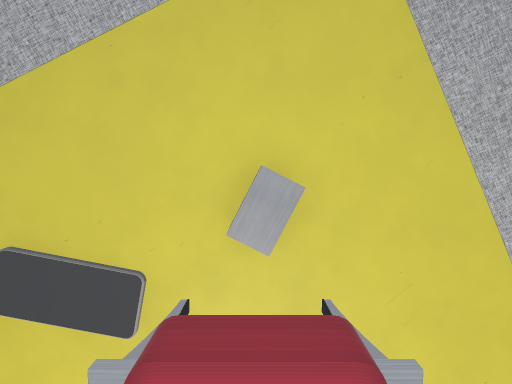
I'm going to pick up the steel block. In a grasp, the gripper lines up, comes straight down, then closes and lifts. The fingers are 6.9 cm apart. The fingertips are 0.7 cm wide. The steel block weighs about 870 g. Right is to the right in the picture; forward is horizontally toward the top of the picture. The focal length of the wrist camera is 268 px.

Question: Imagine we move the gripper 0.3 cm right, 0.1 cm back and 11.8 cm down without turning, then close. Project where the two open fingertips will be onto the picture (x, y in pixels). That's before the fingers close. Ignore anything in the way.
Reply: (222, 243) and (294, 243)

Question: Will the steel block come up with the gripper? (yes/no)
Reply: no

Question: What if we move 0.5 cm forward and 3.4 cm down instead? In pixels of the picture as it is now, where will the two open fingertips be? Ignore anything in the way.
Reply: (202, 270) and (309, 271)

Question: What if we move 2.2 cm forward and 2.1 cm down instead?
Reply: (197, 252) and (313, 252)
